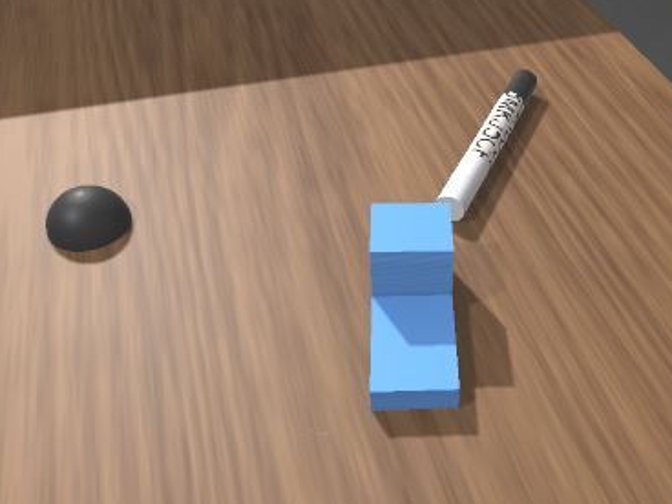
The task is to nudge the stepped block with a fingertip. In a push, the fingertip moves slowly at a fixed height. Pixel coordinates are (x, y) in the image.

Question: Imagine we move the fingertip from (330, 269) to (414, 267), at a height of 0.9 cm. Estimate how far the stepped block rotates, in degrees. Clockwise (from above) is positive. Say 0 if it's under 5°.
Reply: 37
